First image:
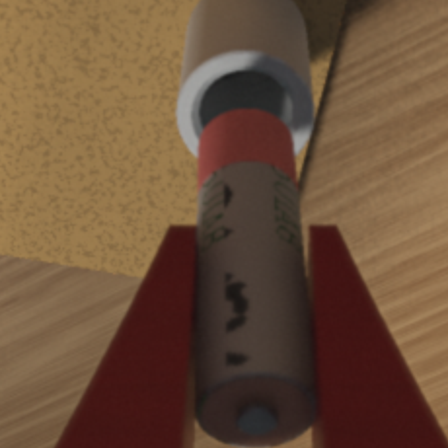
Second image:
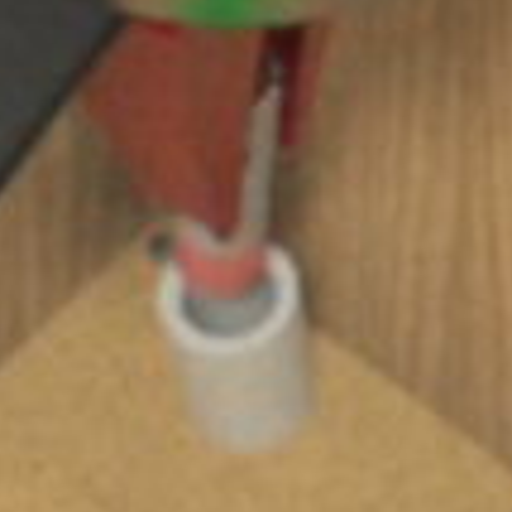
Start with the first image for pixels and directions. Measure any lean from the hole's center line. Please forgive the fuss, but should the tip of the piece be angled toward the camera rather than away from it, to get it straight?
No
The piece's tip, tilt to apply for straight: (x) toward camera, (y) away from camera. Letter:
y
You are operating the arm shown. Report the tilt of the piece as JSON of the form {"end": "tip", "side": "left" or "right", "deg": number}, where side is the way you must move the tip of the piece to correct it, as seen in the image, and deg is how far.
{"end": "tip", "side": "right", "deg": 2}
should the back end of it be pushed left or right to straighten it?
left
